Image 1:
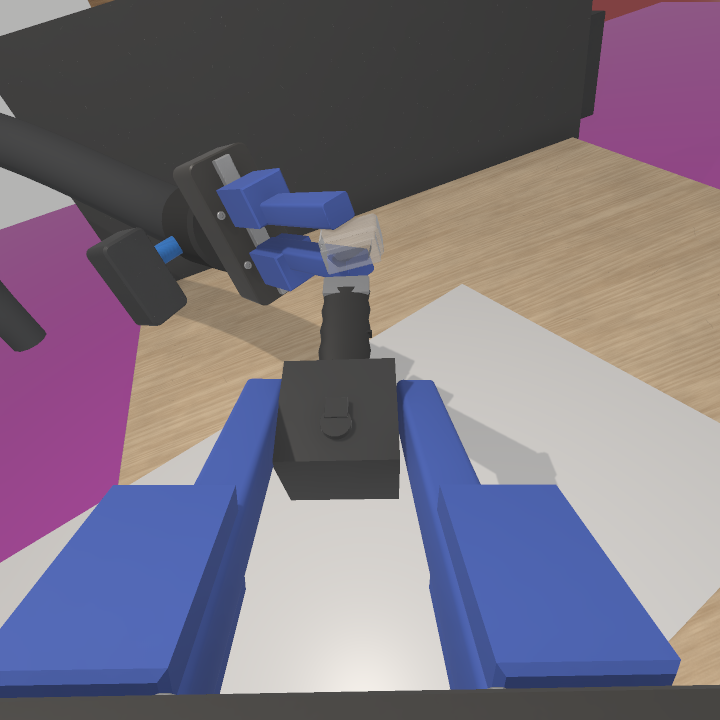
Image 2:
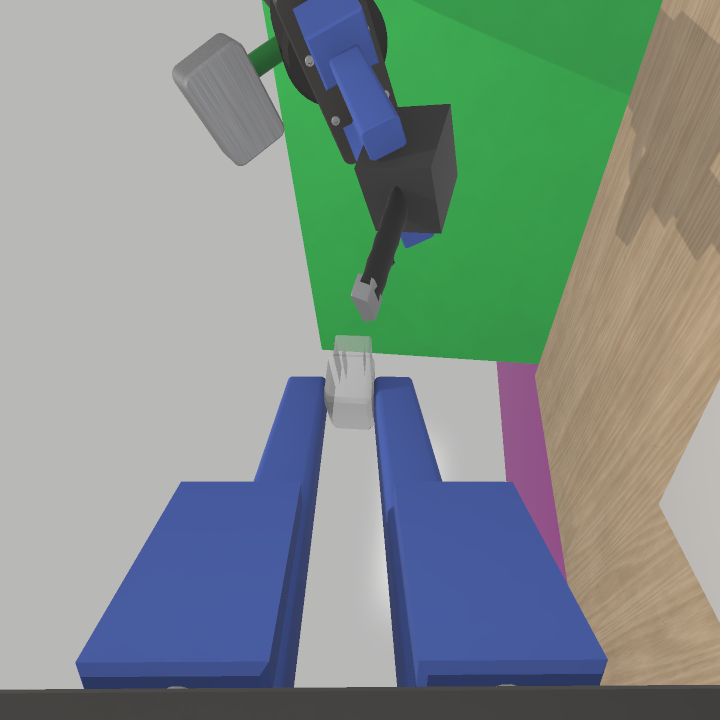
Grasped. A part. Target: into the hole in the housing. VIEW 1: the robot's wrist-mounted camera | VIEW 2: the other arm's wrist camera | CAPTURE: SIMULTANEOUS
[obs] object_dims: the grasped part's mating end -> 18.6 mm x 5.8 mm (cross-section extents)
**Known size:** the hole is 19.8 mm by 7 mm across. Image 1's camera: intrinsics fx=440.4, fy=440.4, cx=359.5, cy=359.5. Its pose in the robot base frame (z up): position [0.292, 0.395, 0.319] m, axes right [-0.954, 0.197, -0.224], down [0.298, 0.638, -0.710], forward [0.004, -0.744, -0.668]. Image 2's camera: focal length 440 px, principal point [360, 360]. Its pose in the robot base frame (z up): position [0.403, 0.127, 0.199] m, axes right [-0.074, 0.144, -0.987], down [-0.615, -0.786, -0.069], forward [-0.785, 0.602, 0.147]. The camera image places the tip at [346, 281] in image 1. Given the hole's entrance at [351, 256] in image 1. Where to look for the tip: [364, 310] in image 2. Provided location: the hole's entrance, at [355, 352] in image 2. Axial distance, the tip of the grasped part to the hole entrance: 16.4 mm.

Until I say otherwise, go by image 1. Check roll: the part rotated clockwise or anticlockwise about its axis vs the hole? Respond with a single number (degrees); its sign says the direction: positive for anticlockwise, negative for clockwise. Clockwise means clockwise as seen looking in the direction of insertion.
-12.4

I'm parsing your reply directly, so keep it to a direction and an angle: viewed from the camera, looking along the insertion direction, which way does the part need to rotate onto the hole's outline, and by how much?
counterclockwise 12.4°

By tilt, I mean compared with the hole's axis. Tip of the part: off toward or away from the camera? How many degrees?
Toward, 13.1°

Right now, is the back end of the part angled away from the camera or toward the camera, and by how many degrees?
Away from the camera, 13.1 degrees

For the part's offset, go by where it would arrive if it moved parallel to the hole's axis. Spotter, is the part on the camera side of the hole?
No

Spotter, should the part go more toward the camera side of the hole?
Yes

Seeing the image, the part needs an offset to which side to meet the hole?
The right

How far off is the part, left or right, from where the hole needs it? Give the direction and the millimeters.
1.4 mm left
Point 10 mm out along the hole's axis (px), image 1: [350, 268]
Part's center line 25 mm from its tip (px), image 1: [345, 327]
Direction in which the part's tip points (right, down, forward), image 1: [0.01, -0.80, 0.60]
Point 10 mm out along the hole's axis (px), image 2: [357, 328]
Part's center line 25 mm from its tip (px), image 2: [382, 255]
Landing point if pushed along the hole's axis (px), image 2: [361, 349]
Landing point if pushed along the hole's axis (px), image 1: [347, 262]

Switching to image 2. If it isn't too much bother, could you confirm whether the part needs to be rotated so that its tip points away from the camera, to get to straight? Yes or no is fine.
No

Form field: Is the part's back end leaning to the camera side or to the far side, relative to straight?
The back end leans 5.2° to the camera side.

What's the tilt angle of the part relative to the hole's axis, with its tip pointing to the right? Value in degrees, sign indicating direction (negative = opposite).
-12.1

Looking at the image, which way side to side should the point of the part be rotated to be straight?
Right
